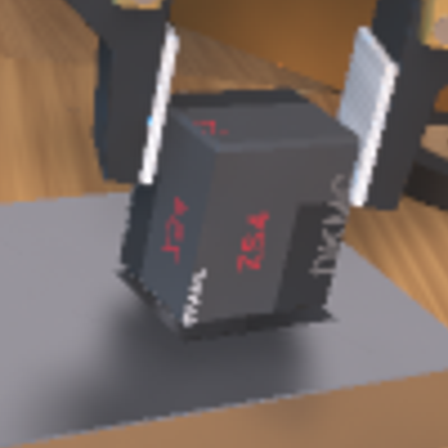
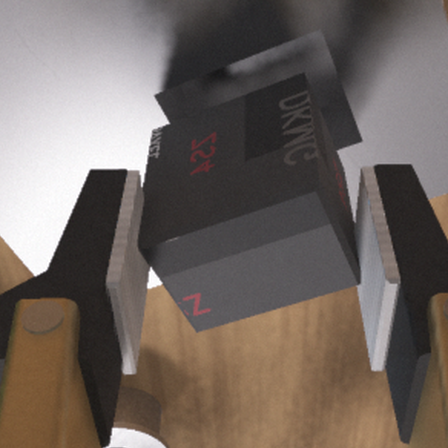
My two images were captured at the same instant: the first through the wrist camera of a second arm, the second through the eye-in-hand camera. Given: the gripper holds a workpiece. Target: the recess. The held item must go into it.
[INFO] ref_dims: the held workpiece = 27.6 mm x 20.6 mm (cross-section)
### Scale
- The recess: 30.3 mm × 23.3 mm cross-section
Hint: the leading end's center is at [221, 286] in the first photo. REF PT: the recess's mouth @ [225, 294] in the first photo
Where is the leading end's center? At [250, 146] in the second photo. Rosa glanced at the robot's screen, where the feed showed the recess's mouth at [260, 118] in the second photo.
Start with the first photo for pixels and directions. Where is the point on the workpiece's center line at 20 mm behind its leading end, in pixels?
[245, 176]
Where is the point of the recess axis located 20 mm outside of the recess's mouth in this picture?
[249, 187]
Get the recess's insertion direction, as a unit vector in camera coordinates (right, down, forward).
[-0.16, 0.82, 0.55]
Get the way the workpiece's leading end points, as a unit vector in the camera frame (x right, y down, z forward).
[-0.16, 0.82, 0.55]
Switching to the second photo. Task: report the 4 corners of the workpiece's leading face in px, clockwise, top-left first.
[160, 129], [300, 76], [336, 163], [206, 207]
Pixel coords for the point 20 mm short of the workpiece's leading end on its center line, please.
[251, 219]
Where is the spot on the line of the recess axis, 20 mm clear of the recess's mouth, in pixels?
[263, 187]
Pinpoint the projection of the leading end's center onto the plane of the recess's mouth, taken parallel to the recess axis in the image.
[249, 136]
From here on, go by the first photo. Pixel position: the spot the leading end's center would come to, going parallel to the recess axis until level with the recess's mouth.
[217, 304]
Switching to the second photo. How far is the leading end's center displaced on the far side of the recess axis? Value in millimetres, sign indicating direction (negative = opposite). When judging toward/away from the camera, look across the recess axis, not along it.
3
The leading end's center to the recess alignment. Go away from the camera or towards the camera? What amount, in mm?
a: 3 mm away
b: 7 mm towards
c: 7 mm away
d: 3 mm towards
d
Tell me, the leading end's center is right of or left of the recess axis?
Left
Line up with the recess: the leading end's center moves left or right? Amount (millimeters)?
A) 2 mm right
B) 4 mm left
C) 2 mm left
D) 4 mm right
A
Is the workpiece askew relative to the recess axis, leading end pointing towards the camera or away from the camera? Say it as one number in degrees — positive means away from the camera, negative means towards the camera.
0
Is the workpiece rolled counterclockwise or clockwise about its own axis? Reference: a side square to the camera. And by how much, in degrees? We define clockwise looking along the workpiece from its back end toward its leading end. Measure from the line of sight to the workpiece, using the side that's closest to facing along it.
22° counterclockwise
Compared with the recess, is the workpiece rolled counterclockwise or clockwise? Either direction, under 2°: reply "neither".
neither
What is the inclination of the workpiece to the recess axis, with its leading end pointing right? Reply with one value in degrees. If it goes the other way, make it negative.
0
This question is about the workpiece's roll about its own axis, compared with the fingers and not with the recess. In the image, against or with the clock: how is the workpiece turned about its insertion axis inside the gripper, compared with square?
against the clock
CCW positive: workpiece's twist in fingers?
+22°
